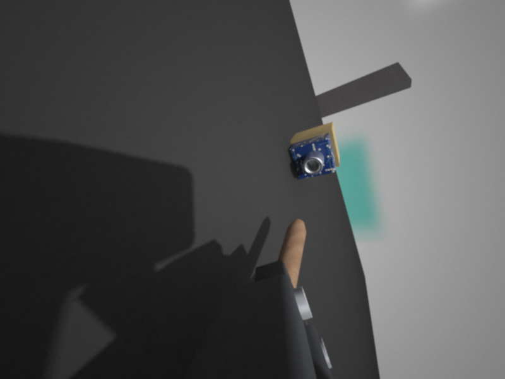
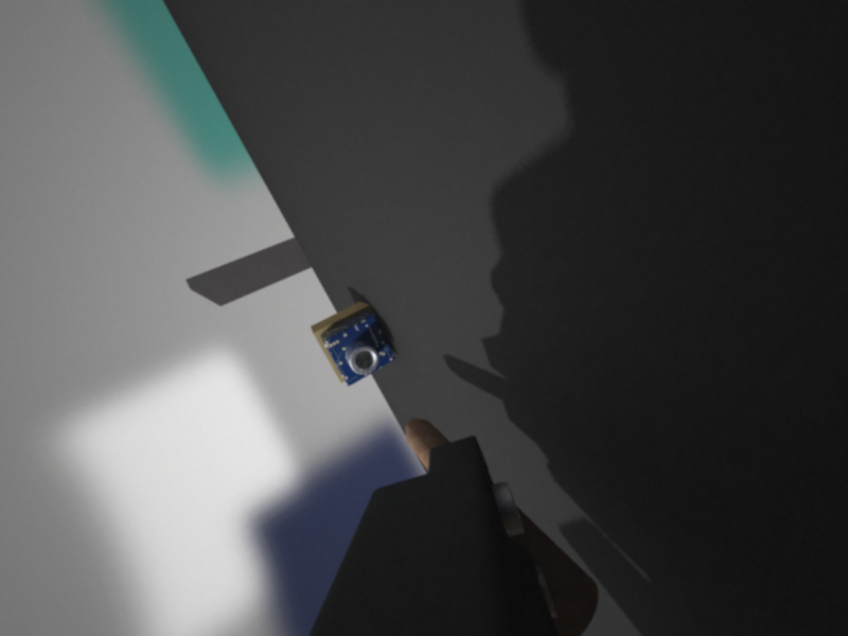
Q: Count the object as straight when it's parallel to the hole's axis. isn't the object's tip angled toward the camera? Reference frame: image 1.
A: yes
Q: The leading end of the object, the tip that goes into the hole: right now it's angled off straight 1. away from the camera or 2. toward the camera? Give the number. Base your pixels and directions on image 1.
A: 2
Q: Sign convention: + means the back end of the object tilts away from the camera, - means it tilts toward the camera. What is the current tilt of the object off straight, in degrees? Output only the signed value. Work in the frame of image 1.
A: +3
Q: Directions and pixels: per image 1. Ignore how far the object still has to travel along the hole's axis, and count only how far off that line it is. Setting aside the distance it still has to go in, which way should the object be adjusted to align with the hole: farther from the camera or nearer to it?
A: Farther
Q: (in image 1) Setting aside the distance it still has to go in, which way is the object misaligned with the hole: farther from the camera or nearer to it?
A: Nearer
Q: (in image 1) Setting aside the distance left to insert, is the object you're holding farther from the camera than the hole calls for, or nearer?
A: Nearer
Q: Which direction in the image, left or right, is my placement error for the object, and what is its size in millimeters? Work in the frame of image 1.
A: Right, 1.0 mm
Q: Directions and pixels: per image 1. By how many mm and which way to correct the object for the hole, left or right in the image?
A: 1.0 mm left
